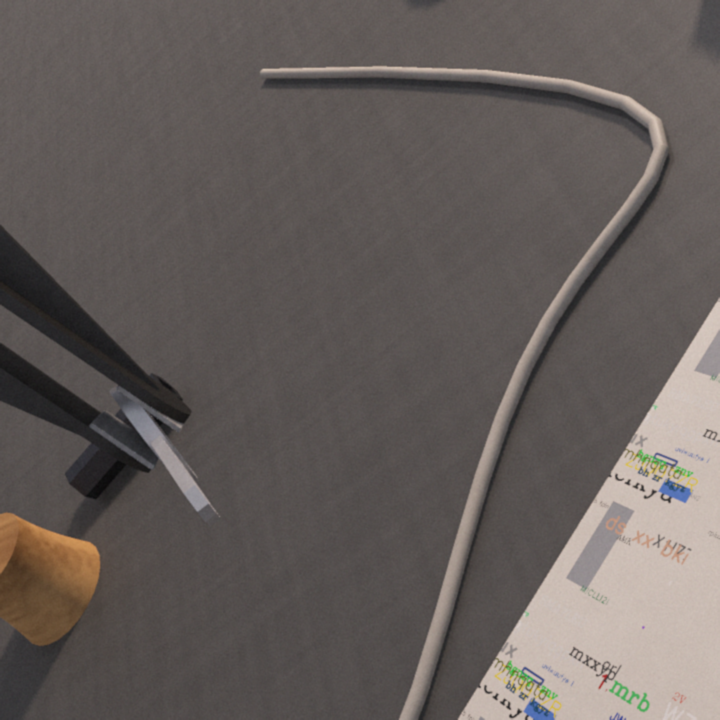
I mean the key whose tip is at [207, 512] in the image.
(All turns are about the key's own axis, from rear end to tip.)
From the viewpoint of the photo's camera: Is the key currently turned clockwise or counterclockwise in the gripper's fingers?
clockwise

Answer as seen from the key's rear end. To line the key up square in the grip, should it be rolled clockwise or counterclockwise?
clockwise
